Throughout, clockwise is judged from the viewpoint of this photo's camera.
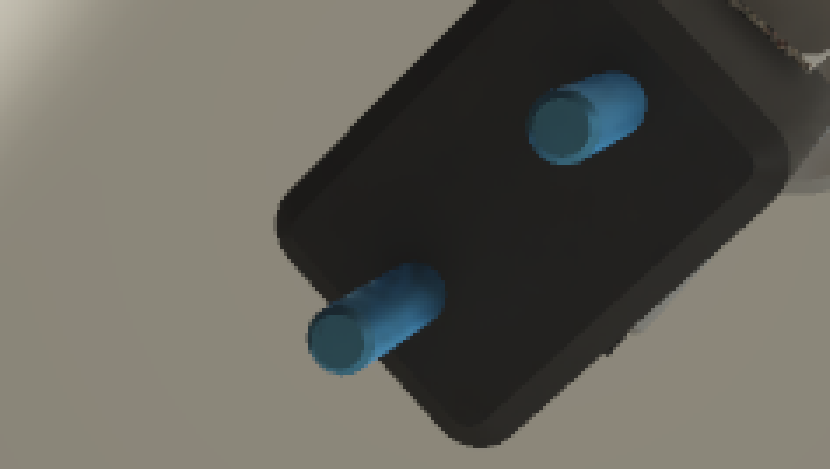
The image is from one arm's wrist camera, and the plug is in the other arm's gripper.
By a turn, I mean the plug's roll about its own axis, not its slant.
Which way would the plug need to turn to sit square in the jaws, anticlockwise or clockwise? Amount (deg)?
Anticlockwise, 5.2 deg
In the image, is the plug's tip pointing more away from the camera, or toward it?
Toward
